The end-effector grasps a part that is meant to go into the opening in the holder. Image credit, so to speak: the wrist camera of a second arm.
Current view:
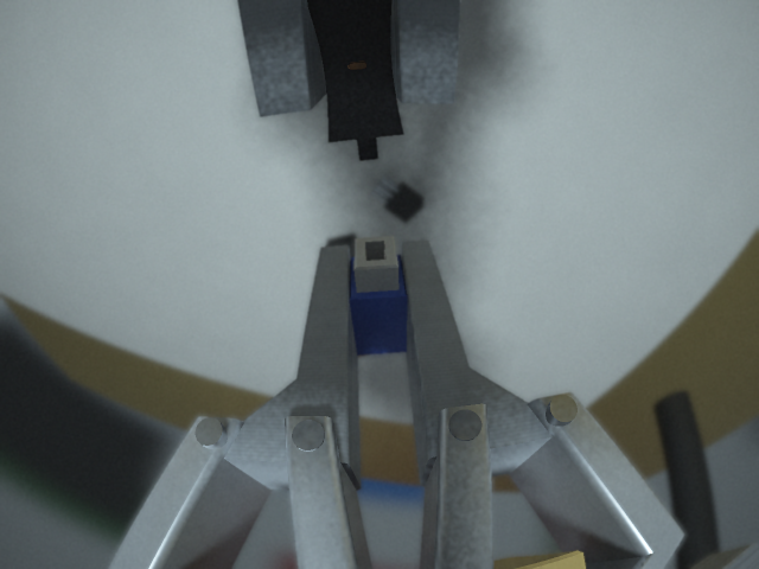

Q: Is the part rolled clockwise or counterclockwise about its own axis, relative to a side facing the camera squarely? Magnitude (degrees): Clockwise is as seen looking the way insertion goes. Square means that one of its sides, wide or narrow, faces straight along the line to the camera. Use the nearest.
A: Clockwise, 1°

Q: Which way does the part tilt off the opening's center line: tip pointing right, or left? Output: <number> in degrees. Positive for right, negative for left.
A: 3

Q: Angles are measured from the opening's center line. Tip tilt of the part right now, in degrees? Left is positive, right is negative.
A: -3°

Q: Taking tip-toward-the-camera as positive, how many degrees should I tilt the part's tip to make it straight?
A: 3 degrees

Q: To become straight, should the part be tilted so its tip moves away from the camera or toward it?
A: It should be tilted so its tip moves toward the camera.

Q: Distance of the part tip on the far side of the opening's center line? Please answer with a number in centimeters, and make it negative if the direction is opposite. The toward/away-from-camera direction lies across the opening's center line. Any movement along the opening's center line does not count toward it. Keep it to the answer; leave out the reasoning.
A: 0.01

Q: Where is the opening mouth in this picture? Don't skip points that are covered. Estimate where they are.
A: (375, 250)

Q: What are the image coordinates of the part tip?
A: (368, 154)

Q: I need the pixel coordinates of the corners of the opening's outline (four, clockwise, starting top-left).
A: (364, 241), (384, 240), (386, 259), (365, 260)

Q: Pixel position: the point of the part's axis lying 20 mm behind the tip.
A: (354, 33)

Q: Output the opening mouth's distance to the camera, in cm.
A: 6.8 cm

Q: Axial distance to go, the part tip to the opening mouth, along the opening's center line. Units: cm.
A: 1.95 cm

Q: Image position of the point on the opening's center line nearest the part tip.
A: (369, 154)

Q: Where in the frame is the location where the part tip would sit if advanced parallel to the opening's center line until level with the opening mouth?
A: (374, 250)

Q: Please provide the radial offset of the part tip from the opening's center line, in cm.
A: 0.01 cm
